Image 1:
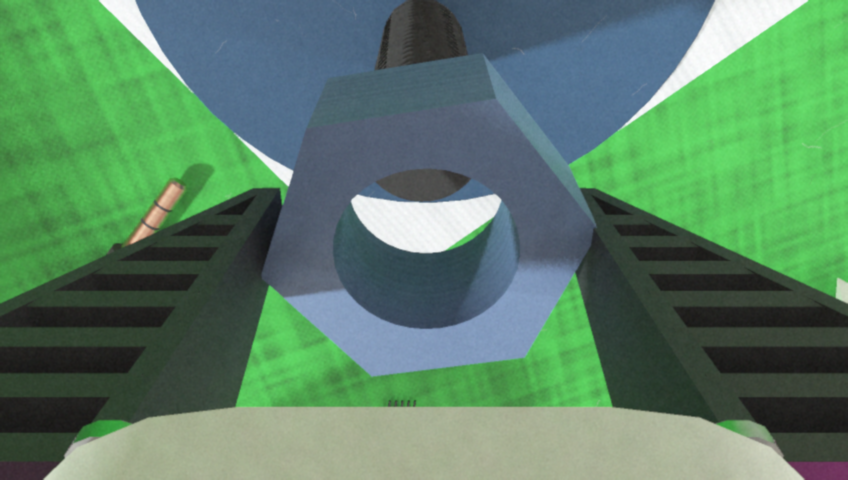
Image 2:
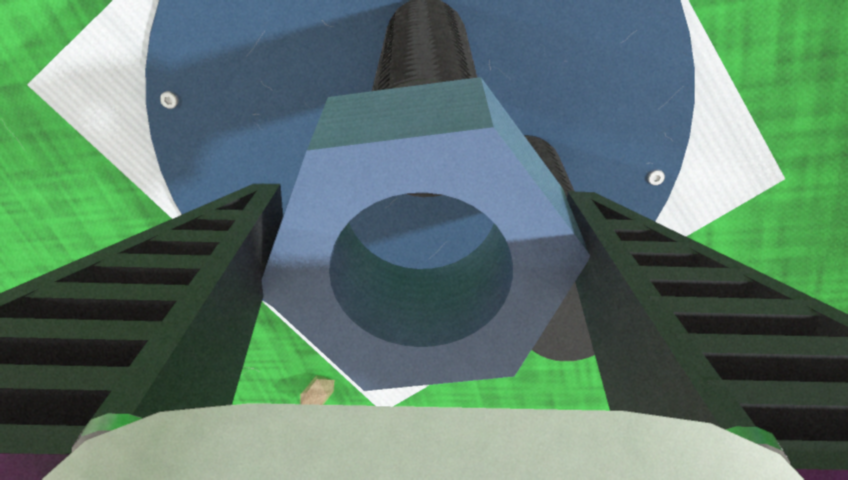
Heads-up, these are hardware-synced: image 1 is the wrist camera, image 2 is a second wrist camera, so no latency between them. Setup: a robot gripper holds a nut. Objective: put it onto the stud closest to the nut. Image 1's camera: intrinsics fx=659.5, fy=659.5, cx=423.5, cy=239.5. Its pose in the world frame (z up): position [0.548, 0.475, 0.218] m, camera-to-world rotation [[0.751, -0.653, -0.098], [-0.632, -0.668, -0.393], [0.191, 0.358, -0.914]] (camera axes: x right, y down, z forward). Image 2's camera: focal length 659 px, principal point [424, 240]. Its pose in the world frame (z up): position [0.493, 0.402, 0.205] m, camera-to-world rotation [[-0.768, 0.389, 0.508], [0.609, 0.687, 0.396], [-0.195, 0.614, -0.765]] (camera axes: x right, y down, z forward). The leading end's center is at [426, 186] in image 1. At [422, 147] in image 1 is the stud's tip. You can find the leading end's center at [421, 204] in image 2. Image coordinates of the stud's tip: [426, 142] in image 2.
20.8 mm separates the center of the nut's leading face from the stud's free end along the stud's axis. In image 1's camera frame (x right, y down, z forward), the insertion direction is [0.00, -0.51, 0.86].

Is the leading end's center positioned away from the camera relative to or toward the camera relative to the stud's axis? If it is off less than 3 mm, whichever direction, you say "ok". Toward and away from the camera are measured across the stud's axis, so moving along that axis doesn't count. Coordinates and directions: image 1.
ok

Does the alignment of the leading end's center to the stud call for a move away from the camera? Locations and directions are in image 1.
yes

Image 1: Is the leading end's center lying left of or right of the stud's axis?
right

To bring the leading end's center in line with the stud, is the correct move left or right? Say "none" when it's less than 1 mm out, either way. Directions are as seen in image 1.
none
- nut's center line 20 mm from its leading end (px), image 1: [426, 252]
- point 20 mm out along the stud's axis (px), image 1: [421, 196]
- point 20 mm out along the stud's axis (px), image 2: [426, 189]
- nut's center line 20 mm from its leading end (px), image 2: [421, 273]
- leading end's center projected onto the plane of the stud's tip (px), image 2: [422, 153]
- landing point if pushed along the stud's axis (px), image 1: [425, 136]

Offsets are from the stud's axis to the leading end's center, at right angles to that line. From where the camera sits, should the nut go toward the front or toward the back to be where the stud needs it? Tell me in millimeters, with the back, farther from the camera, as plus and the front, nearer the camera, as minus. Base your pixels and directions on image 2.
-2 mm

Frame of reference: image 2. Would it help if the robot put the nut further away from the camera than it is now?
No
